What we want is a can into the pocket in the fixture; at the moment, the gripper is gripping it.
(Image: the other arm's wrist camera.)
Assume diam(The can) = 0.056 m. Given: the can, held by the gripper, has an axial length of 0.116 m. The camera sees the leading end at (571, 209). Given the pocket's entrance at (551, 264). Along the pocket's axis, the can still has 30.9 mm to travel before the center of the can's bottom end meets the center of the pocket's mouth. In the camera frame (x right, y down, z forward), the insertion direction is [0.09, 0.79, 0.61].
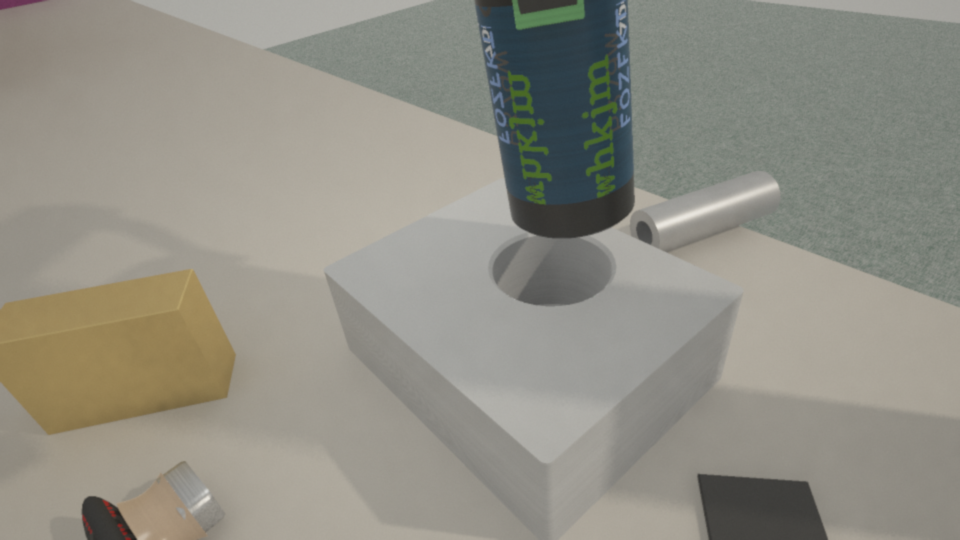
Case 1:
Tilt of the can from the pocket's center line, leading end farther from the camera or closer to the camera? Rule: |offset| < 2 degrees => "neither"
closer

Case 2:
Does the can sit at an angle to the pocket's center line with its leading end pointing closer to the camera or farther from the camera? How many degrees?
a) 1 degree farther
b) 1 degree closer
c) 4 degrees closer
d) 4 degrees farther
c

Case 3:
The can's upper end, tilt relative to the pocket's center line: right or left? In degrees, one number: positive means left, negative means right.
+6

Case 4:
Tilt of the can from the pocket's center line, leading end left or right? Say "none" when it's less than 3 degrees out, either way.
right
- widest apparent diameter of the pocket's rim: 120 px
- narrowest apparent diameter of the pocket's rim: 72 px
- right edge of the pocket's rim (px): (611, 264)
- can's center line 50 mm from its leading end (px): (560, 101)
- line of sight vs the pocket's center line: 53 degrees
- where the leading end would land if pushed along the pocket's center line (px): (571, 263)
